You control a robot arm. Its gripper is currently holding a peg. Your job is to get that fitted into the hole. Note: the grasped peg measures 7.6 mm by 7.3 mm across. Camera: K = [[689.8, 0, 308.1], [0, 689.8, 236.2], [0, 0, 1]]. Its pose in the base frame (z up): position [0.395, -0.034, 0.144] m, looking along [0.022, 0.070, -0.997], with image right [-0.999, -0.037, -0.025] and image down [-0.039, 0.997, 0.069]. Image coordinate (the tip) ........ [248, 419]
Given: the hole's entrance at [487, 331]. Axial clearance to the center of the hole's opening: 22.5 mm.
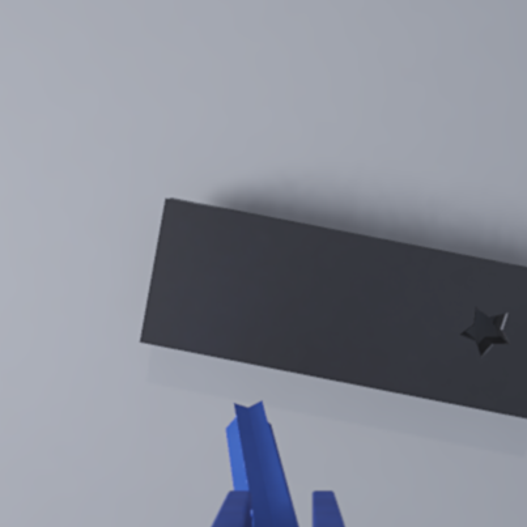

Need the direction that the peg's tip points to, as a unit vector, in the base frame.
[0.21, -0.14, -0.97]
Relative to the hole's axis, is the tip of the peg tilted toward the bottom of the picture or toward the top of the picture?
Up
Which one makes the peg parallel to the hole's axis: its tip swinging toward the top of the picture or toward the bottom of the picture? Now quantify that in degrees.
8° down
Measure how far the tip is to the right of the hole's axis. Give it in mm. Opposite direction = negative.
-44.0
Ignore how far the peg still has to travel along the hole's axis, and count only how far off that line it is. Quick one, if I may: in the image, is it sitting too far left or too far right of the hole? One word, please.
left
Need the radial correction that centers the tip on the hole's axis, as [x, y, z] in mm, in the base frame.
[-43.6, -11.8, 0.0]
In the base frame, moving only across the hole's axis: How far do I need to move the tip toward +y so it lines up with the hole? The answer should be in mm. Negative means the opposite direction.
-11.8
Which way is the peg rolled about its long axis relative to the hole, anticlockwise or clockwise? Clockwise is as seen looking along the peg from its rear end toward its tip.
Anticlockwise
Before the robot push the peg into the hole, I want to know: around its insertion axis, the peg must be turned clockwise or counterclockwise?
Clockwise
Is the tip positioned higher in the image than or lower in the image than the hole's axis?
Lower
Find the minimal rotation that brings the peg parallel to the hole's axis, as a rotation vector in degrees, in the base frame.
[8, 12, 0]
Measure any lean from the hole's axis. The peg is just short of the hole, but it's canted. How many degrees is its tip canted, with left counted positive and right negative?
+12°
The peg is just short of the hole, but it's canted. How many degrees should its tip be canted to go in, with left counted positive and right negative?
-12°
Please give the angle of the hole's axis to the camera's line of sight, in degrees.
17
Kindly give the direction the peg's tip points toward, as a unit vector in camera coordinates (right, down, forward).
[-0.18, -0.21, 0.96]
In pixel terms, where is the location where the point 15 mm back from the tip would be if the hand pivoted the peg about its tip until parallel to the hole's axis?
[236, 454]
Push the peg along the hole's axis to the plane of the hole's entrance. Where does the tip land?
[261, 381]
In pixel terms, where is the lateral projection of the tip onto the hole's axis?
[519, 360]
